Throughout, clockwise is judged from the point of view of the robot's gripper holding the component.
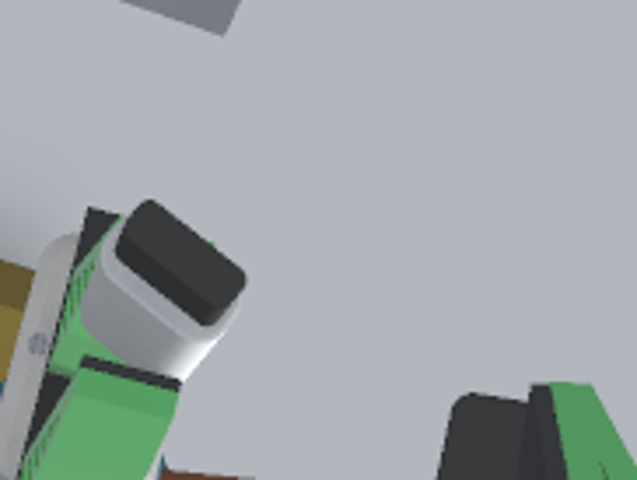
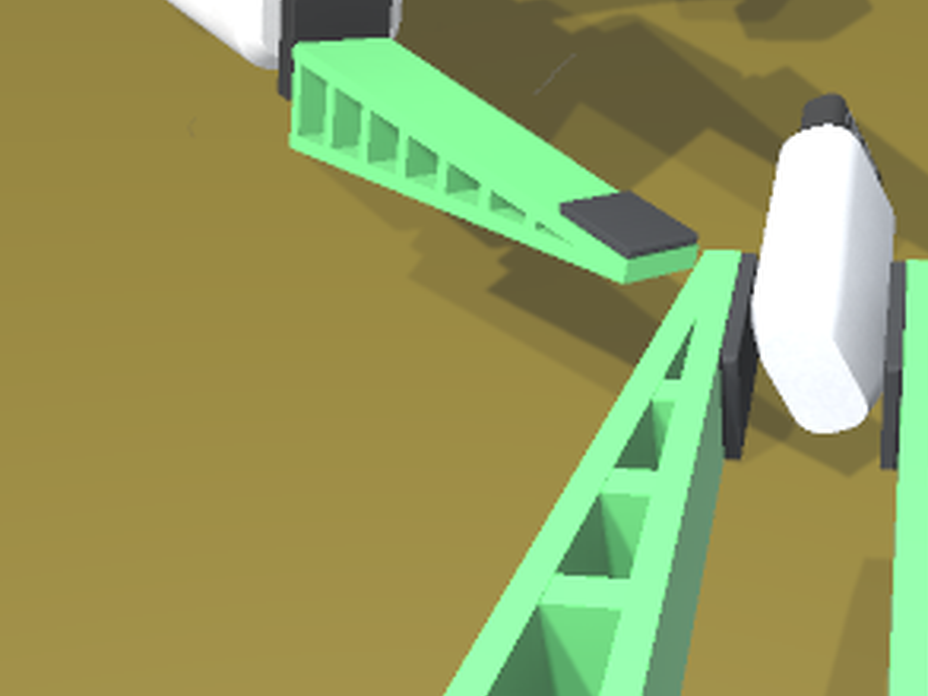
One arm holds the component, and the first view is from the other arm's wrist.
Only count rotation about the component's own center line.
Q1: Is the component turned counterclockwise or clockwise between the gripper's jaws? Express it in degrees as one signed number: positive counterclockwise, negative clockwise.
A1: +24.3
